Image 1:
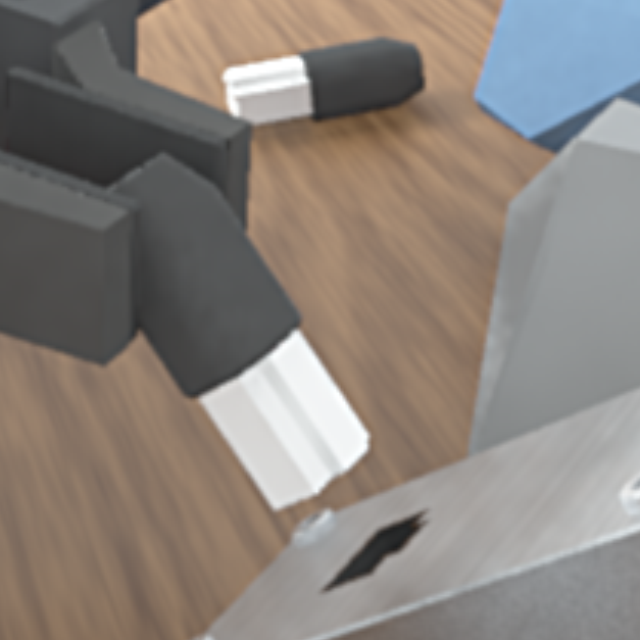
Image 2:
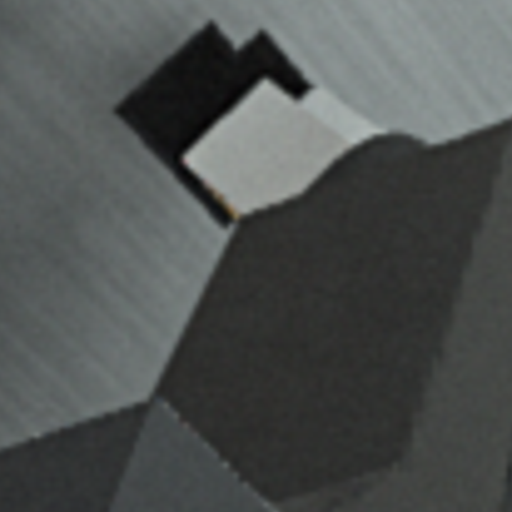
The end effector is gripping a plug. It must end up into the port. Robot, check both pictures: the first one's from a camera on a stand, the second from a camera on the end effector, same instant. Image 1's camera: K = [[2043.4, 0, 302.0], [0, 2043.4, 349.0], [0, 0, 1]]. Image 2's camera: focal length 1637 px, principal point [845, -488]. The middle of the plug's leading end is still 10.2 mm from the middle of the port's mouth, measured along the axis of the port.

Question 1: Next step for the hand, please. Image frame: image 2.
It's lined up and straight, so push it straight in.
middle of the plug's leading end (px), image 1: [323, 474]
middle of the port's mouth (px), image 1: [375, 551]
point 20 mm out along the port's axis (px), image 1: [273, 400]
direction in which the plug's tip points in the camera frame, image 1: [0.55, 0.82, 0.14]
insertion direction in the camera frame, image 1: [0.55, 0.82, 0.14]
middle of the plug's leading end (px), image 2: [274, 173]
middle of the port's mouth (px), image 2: [217, 125]
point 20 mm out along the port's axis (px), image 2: [335, 226]
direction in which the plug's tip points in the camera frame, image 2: [-0.66, -0.03, 0.75]
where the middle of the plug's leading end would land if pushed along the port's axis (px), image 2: [217, 125]
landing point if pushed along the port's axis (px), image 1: [375, 551]
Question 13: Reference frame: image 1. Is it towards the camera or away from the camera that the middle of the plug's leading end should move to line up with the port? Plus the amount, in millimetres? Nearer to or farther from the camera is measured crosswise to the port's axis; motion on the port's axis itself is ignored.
0 mm
